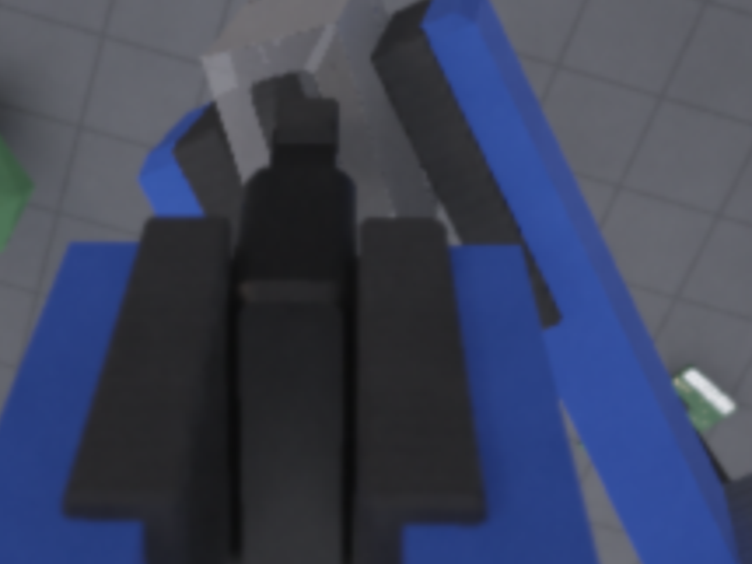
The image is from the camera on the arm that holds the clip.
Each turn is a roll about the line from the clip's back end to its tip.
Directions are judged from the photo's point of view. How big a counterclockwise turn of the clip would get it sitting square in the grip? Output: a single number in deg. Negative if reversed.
0
